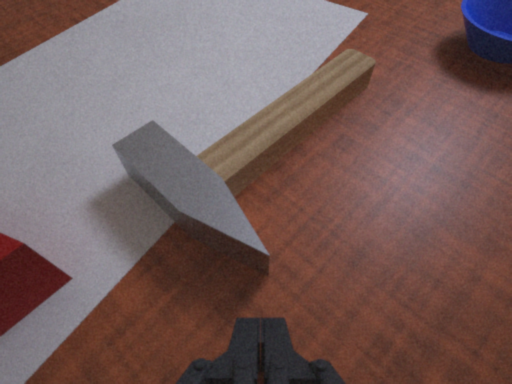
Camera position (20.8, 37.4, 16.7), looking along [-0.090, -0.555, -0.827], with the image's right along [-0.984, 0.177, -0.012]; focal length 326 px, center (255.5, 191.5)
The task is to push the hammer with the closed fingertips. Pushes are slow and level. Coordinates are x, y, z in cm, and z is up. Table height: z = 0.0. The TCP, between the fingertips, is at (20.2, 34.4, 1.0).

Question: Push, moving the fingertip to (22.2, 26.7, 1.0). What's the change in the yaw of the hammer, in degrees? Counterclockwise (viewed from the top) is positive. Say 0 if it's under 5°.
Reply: 28

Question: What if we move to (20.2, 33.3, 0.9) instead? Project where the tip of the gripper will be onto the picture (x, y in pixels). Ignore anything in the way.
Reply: (256, 308)
